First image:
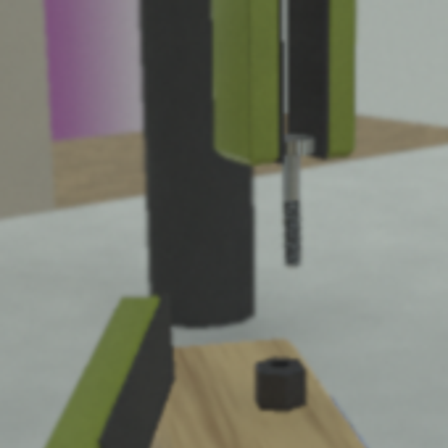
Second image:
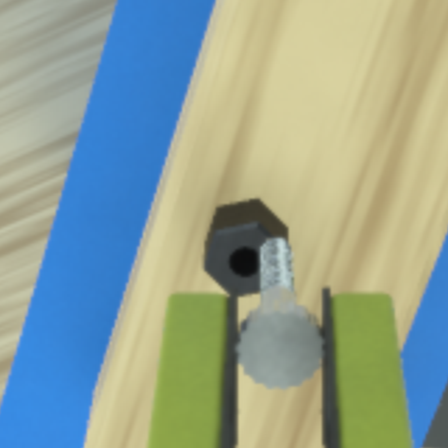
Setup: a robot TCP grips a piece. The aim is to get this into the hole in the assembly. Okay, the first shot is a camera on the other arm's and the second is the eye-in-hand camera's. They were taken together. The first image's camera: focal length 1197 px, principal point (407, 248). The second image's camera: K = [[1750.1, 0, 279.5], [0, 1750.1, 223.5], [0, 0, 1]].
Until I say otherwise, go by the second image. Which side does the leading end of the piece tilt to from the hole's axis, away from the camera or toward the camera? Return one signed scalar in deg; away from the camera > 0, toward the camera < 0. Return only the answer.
0

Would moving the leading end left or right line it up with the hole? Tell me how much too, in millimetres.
Left, 3 mm

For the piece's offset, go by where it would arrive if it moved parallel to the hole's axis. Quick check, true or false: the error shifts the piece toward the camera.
True

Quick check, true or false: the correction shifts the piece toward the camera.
False
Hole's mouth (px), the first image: (279, 364)
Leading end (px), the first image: (292, 264)
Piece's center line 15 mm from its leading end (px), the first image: (291, 169)
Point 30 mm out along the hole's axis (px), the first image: (278, 187)
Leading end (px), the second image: (275, 251)
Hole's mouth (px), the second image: (245, 262)
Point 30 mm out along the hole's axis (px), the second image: (240, 401)
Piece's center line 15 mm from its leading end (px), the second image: (279, 324)
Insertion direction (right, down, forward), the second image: [-0.01, -0.39, 0.92]
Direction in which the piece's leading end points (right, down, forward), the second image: [-0.02, -0.39, 0.92]
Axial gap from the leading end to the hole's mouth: 20 mm
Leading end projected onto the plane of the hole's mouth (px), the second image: (275, 173)
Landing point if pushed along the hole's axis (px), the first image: (293, 385)

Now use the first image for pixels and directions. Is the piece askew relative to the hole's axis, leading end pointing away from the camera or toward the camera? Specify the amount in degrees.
Away, 1°

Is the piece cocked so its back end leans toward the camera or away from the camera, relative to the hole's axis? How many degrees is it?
Toward, 1°

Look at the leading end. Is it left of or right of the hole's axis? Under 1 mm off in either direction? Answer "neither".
Right

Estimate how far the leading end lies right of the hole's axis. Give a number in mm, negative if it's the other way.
2
